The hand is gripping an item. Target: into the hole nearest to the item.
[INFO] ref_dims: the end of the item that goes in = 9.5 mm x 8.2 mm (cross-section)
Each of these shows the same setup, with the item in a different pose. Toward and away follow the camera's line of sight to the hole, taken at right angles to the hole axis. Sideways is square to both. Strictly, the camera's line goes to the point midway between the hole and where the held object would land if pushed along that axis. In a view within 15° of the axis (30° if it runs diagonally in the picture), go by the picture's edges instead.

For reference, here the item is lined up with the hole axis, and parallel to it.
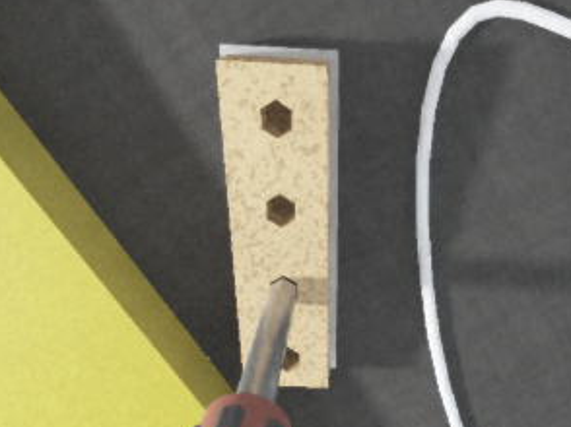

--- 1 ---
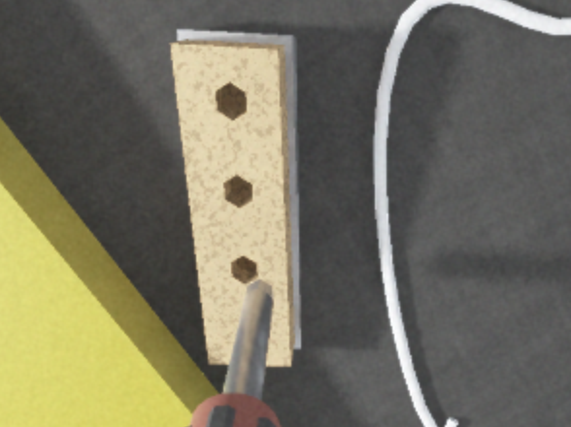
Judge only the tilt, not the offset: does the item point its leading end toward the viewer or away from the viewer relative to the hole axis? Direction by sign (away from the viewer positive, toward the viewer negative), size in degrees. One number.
2
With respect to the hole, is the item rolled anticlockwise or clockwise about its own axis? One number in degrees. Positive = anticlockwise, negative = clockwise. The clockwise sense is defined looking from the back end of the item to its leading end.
0

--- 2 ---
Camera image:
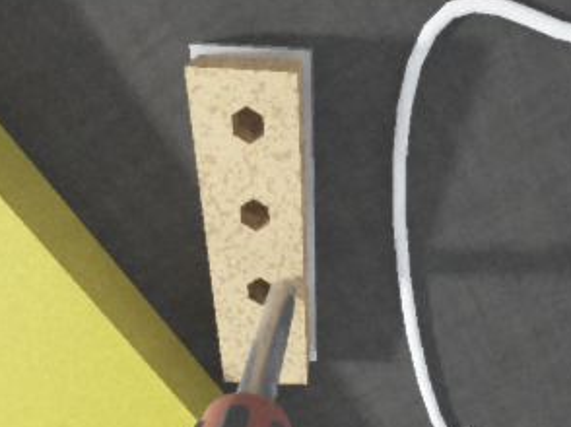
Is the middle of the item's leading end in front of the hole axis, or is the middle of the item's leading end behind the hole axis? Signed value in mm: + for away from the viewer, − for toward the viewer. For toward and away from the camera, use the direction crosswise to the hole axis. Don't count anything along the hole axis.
-4
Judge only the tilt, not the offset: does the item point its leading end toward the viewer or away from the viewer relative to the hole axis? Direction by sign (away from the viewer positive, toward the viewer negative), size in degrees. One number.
4
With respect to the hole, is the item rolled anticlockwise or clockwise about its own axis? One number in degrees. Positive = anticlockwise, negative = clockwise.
-6
